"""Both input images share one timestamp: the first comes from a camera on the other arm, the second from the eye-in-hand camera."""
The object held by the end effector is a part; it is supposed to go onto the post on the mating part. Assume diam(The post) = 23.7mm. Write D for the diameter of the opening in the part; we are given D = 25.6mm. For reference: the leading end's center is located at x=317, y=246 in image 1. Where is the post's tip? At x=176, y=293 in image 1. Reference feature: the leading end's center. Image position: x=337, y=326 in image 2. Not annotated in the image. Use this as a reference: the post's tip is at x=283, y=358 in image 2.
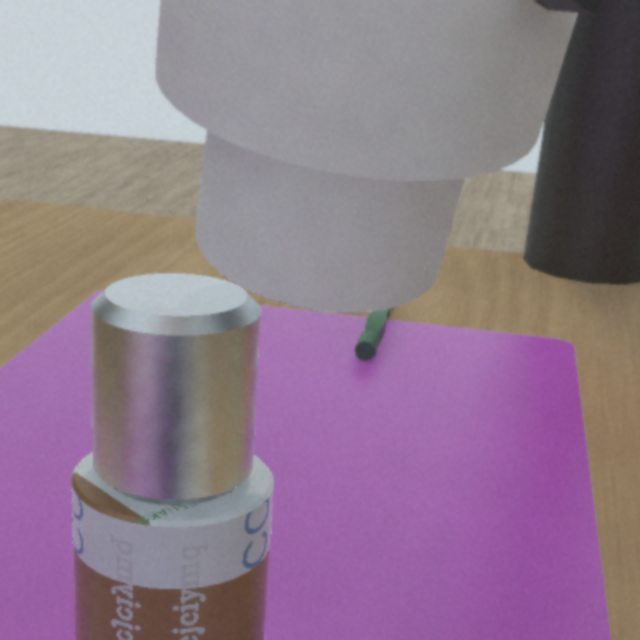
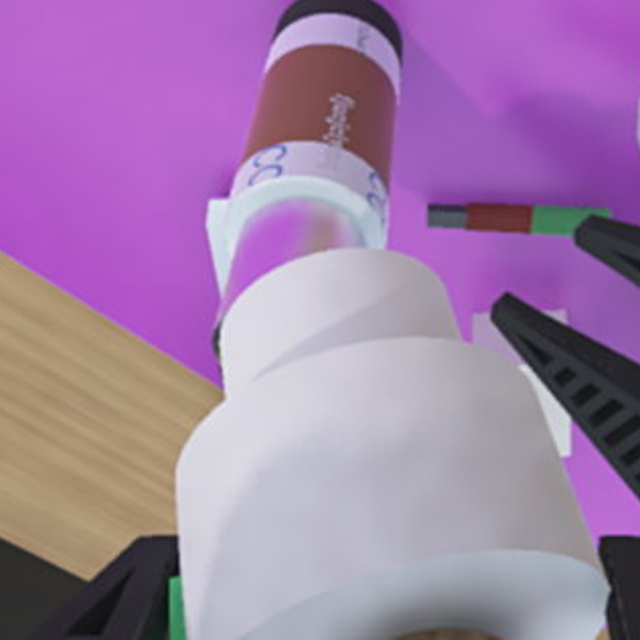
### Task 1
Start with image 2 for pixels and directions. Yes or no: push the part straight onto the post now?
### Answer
No. Tilt the part's back end 15.3° left, pivoting on its leading end. Shift the part 7.4 mm left and 17.6 mm away from the camera. Then guide it straight on.
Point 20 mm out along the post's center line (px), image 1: x=179, y=146
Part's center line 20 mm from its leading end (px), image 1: x=344, y=106
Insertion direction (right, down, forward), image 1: [-0.04, 0.91, 0.41]
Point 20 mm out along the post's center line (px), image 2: x=264, y=464
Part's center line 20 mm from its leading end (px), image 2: x=362, y=443
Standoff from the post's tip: 7.4 mm
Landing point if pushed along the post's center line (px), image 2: x=341, y=290
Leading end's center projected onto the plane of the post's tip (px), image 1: x=313, y=298

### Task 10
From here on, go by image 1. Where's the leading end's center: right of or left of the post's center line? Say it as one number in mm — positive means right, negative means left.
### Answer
19.1

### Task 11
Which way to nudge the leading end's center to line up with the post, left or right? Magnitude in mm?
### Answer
19.1 mm left

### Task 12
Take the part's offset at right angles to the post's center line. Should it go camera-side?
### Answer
Yes.

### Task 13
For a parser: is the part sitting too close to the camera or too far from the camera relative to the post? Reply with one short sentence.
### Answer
It is too far from the camera.
